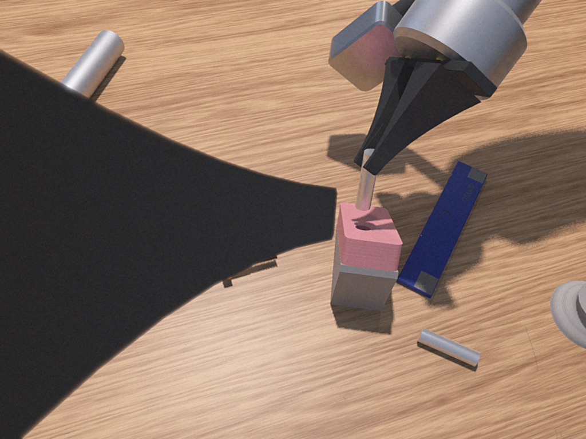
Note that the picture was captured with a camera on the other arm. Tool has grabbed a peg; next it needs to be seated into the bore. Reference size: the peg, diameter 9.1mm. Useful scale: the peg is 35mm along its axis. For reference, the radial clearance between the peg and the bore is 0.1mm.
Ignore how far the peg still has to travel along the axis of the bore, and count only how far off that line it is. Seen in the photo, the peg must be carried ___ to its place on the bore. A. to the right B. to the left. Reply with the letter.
A
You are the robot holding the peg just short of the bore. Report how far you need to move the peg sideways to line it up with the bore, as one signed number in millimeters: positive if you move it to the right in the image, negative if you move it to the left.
+2.3 mm
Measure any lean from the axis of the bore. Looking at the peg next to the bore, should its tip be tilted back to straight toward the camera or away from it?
Its tip should be tilted back toward the camera.
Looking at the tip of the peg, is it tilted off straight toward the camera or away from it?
Away
